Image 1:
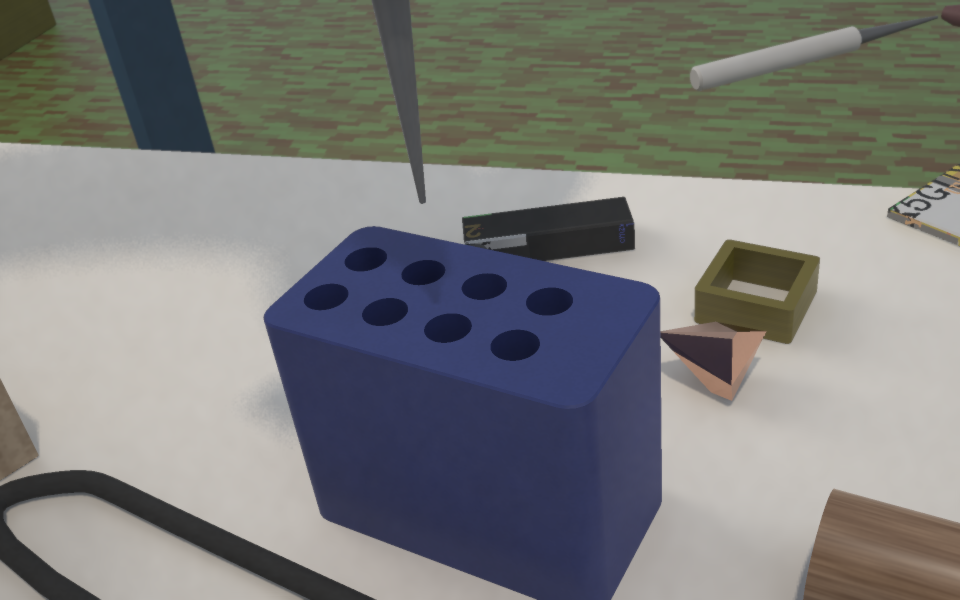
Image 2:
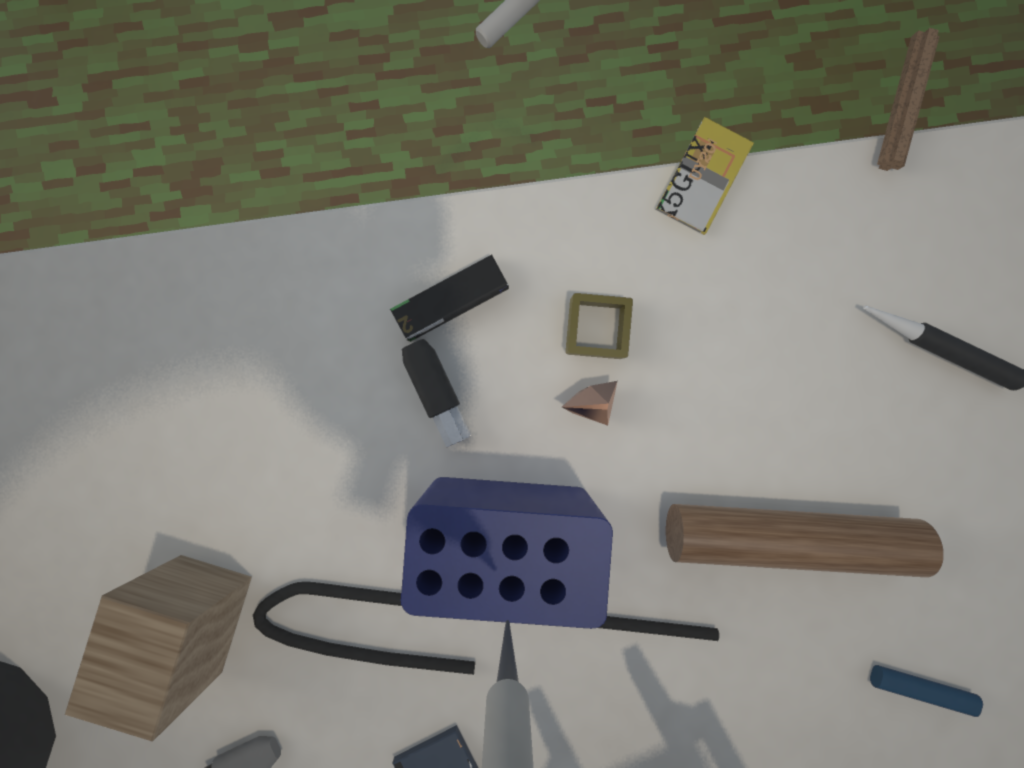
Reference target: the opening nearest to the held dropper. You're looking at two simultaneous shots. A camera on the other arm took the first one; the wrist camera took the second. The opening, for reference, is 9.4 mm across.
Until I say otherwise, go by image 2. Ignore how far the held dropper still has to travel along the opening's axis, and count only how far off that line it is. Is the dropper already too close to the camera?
Yes

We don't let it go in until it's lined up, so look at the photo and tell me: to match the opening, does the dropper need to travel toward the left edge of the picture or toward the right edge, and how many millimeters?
Toward the right edge, 1 mm

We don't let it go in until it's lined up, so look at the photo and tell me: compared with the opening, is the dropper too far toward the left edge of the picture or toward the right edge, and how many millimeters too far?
Toward the left edge, 1 mm

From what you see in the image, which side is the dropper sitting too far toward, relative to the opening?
The left
